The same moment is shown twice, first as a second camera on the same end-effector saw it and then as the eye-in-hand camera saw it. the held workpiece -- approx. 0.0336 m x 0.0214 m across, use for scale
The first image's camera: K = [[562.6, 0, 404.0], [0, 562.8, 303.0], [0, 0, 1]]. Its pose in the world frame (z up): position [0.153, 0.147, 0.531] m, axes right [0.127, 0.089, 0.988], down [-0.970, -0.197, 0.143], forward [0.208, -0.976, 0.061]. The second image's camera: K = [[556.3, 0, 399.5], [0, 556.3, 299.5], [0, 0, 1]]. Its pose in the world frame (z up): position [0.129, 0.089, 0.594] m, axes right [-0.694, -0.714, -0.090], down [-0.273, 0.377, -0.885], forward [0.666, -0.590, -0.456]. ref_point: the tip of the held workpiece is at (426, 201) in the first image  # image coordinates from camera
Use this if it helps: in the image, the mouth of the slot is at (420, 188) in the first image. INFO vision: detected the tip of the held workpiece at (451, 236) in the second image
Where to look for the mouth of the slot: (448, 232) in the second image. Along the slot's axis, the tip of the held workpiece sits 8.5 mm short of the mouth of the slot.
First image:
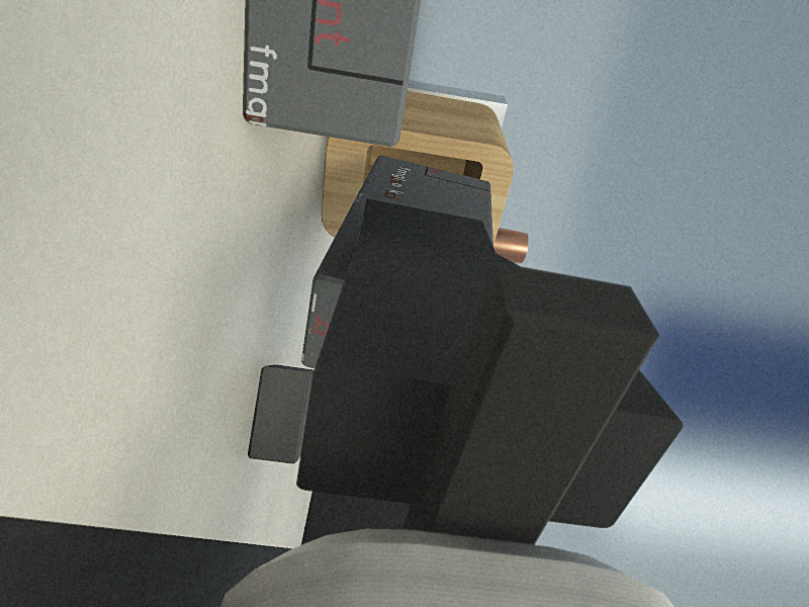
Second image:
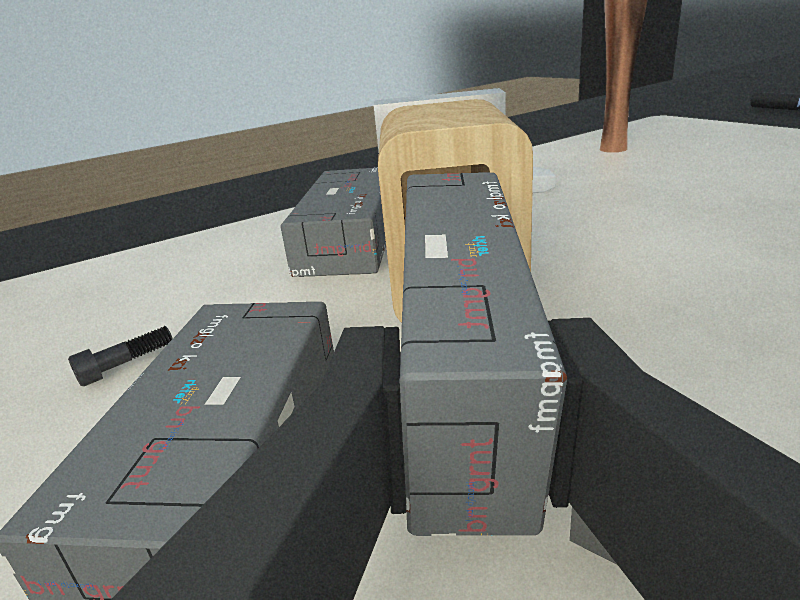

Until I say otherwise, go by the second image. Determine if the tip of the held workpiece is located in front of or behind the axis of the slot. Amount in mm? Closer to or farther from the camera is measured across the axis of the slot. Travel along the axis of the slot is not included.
in front, 2.0 mm
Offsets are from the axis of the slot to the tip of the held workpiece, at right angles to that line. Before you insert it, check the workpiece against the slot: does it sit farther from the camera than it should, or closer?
Closer
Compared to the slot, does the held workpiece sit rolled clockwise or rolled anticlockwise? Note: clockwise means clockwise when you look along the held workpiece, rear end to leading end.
clockwise
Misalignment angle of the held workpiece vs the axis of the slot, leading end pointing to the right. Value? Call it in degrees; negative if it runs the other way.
4
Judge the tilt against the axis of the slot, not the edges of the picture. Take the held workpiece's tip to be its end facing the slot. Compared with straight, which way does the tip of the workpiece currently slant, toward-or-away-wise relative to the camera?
Toward the camera
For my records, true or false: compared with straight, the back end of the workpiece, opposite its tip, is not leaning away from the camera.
False
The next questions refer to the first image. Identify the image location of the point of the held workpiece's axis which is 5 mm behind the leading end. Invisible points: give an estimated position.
(425, 208)
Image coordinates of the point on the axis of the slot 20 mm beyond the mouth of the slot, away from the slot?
(419, 217)
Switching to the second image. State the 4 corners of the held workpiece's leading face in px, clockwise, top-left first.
(409, 176), (494, 174), (488, 289), (413, 291)
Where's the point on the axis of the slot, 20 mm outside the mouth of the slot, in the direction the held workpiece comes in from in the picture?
(456, 261)
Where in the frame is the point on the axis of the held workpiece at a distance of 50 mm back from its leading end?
(466, 361)
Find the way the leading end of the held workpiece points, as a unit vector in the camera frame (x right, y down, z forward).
[0.02, -0.54, 0.84]
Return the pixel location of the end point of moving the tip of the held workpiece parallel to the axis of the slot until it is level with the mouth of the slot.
(448, 225)
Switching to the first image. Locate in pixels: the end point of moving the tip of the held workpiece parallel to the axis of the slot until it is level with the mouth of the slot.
(426, 190)
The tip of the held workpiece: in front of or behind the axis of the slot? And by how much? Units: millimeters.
behind, 0.4 mm
